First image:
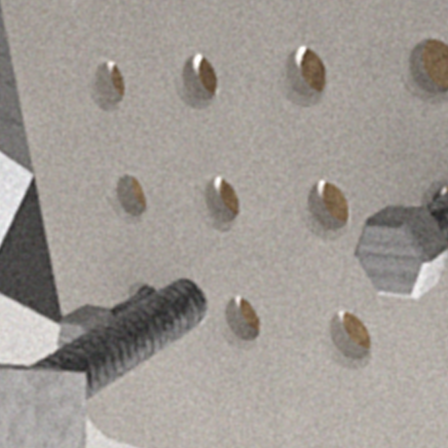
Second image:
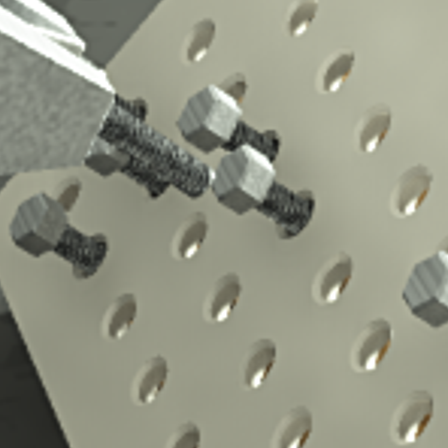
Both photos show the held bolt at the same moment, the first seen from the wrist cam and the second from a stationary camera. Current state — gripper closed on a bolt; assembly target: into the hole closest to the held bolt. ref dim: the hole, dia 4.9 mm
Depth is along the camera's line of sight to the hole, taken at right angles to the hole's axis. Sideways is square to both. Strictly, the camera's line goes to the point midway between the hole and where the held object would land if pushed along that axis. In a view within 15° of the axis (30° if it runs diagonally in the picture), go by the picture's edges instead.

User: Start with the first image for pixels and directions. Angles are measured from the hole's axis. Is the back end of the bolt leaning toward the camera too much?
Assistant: Yes
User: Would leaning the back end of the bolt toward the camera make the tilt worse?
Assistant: Yes
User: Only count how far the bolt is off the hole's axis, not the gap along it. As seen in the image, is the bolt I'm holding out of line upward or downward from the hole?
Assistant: downward
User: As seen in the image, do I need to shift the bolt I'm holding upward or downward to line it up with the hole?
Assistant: upward
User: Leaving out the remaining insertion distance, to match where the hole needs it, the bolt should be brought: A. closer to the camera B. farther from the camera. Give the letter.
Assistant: B
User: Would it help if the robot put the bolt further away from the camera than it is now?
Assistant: Yes
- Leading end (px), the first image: [190, 301]
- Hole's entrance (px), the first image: [323, 208]
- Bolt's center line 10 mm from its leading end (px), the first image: [94, 360]
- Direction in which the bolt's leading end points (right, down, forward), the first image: [0.54, -0.16, 0.83]
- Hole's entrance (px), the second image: [331, 278]
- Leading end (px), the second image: [202, 183]
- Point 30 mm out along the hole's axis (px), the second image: [131, 148]
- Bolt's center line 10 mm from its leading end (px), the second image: [132, 137]
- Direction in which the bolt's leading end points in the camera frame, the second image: [0.74, 0.44, 0.51]
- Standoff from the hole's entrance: 19.8 mm
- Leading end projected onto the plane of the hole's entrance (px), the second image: [331, 267]
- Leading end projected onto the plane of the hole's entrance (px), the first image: [336, 215]
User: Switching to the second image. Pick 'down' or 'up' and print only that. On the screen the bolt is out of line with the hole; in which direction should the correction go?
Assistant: down
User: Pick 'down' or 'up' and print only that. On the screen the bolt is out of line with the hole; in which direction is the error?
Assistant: up
